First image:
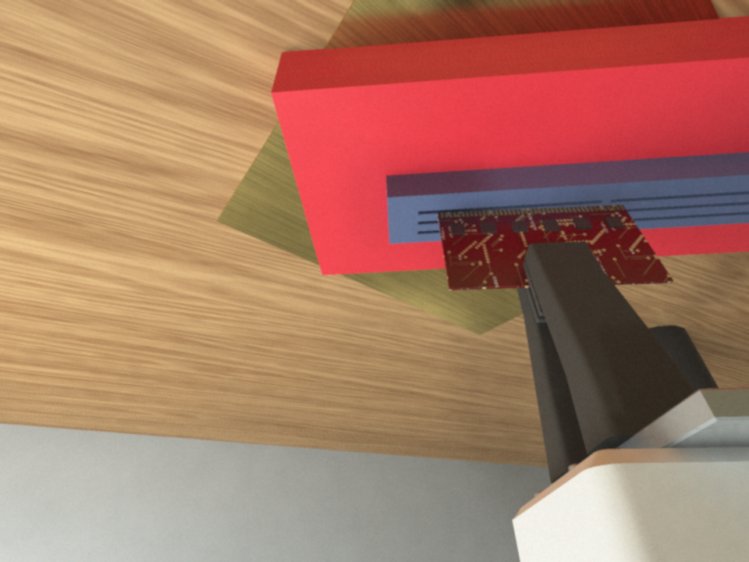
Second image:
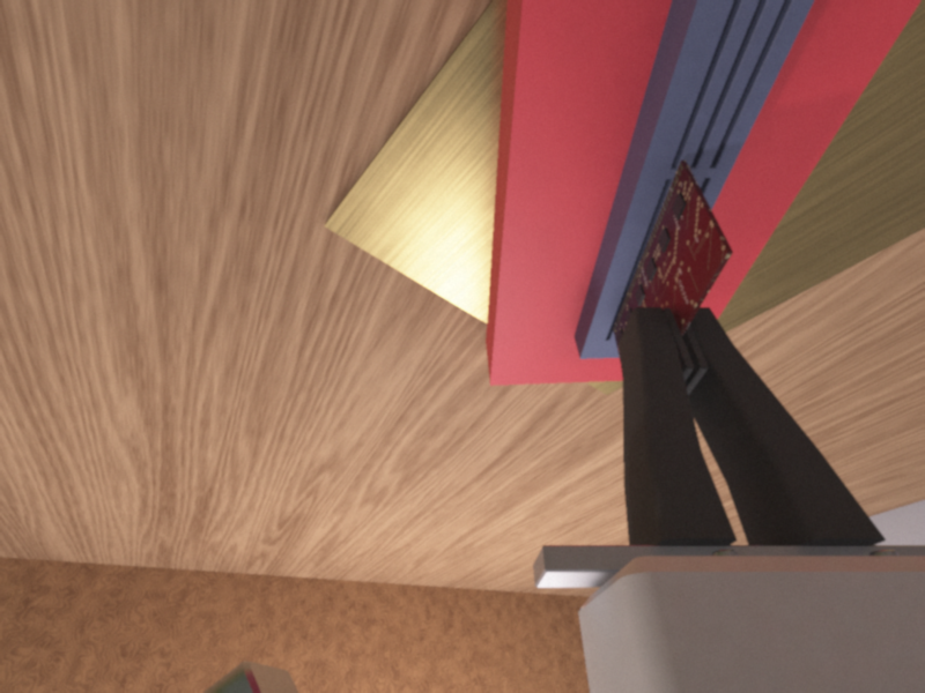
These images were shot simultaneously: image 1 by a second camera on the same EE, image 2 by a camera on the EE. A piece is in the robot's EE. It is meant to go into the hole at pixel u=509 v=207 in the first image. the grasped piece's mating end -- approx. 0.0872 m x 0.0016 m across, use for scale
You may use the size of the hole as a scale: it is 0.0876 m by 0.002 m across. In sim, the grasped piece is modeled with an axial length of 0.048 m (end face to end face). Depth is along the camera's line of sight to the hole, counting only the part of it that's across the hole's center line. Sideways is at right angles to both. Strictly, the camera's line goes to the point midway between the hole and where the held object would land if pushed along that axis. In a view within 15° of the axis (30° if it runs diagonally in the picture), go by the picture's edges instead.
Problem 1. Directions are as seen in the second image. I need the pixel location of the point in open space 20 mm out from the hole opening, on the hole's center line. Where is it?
[648, 306]
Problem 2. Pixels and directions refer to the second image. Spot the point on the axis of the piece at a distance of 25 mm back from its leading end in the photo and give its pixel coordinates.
[656, 302]
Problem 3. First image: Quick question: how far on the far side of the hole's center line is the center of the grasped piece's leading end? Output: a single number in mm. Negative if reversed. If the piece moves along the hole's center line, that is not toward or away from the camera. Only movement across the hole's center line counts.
4.5
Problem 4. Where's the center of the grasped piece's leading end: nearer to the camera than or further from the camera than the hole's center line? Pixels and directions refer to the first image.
Further
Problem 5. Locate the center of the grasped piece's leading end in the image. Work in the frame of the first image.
[528, 209]
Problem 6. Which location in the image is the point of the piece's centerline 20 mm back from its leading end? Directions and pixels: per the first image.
[539, 237]
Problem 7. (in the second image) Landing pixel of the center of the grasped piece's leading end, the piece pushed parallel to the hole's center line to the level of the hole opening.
[641, 257]
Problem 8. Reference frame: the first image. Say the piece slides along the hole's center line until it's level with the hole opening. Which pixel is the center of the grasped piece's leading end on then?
[527, 207]
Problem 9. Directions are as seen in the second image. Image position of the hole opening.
[633, 273]
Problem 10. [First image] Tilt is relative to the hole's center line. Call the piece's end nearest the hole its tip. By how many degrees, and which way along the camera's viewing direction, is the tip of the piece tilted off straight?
5° away from the camera
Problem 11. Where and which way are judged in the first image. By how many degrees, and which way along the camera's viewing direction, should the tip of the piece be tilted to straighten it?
5° toward the camera
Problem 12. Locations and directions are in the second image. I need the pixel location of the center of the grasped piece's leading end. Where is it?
[642, 259]
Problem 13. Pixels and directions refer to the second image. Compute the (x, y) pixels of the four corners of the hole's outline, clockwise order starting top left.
[665, 184], [670, 183], [610, 337], [606, 337]
